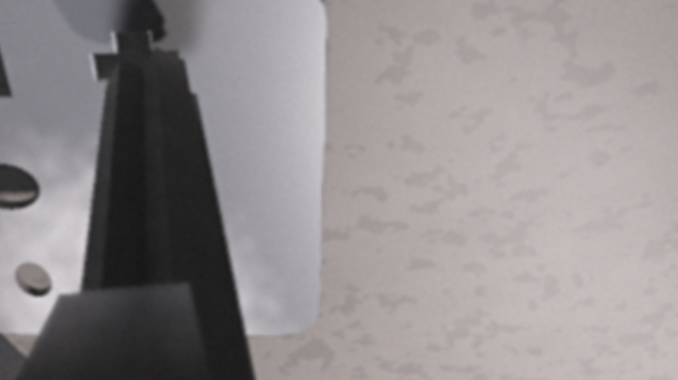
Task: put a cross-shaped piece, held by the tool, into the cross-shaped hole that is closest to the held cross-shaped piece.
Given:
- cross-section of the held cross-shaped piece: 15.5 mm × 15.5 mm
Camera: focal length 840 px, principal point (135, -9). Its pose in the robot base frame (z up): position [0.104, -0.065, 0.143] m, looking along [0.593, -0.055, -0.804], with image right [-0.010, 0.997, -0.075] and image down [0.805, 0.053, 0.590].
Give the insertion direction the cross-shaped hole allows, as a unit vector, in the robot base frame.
[0.00, 0.00, -1.00]
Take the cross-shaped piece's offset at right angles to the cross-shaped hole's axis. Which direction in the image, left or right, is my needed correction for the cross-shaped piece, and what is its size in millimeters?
Left, 3.2 mm
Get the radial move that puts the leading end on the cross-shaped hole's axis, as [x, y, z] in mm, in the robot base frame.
[0.3, -3.2, 0.0]
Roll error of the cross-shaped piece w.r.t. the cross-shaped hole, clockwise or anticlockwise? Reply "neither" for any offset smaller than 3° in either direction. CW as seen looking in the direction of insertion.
clockwise
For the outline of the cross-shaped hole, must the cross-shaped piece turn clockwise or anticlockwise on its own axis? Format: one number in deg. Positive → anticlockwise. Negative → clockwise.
31
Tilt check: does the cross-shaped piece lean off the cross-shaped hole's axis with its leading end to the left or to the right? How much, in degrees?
2° left
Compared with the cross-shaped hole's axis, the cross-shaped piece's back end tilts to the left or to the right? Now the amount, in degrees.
2° right
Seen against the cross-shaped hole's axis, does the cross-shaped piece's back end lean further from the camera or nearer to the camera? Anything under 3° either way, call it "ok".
nearer
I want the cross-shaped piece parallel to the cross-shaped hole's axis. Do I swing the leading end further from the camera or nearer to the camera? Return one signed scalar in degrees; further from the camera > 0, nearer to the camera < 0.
-25
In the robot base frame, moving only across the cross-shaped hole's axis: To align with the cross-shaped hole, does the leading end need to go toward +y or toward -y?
-y
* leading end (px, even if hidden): (151, 88)
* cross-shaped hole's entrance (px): (136, 66)
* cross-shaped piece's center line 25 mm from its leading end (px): (153, 140)
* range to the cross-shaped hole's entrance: 15.8 cm
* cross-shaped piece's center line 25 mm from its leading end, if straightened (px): (141, 196)
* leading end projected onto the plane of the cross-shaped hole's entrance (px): (153, 66)
